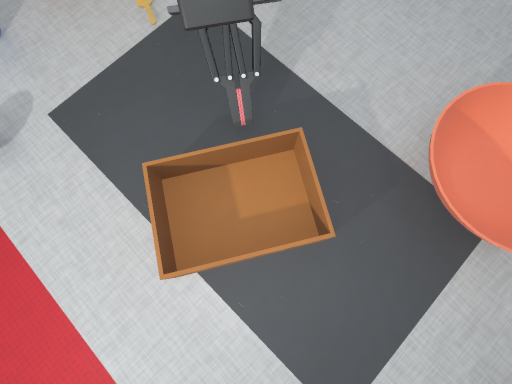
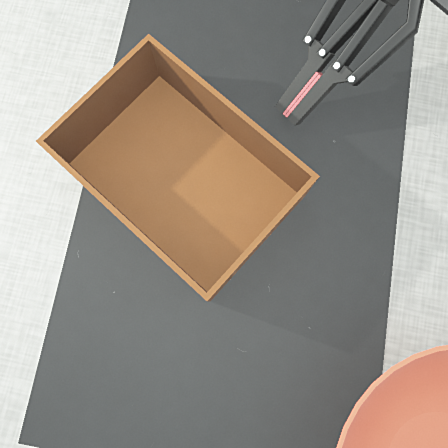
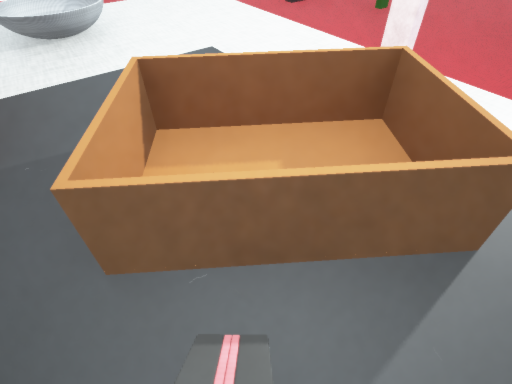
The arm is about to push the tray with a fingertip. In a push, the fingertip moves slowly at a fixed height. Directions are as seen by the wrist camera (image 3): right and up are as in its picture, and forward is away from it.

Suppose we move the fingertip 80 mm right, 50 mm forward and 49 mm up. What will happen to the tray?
It slides, and turns counterclockwise by about 20° (seen from above).
